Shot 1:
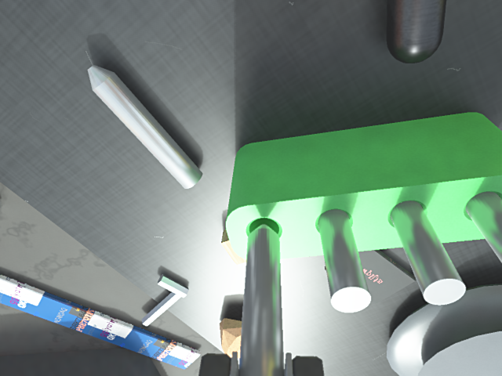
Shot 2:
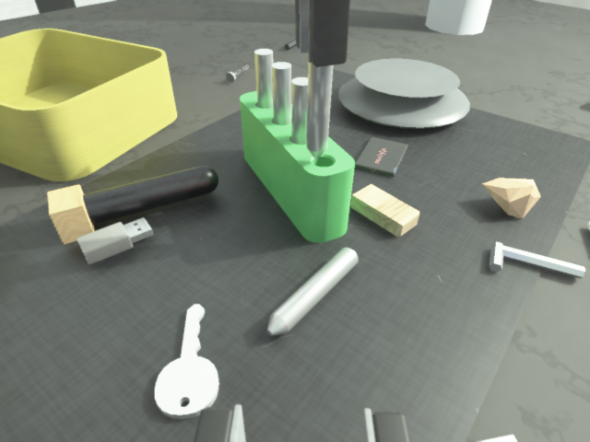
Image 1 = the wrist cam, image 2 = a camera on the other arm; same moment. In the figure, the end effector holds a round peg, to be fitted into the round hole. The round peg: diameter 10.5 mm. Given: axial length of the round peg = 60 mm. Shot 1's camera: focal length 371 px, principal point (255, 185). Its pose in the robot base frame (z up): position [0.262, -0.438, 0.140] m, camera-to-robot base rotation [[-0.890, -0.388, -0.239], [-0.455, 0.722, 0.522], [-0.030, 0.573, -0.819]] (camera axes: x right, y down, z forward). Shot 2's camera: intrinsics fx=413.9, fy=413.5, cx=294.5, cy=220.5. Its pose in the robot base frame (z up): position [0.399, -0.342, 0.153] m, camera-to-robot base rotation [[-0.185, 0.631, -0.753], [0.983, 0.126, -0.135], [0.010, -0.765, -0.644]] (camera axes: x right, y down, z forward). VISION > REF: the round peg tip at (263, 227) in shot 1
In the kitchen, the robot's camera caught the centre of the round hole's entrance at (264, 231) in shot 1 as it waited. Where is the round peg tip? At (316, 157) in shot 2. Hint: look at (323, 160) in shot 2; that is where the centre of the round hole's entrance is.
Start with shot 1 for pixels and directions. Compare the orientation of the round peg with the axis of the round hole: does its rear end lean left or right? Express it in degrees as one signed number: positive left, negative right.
0

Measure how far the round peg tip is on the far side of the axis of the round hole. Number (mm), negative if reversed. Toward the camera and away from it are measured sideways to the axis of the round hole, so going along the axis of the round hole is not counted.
-3.8

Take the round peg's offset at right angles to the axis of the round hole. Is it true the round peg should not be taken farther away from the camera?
No
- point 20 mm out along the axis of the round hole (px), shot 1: (263, 275)
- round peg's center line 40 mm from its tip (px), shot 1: (262, 334)
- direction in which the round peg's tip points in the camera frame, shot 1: [0.03, -0.57, 0.82]
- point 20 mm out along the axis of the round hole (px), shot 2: (325, 123)
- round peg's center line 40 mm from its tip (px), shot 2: (320, 77)
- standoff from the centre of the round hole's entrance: 2.4 mm
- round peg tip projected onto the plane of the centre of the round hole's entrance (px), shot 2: (316, 161)
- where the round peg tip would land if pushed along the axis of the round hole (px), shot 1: (263, 222)

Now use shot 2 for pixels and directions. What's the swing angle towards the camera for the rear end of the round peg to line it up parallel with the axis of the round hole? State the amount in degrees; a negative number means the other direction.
0
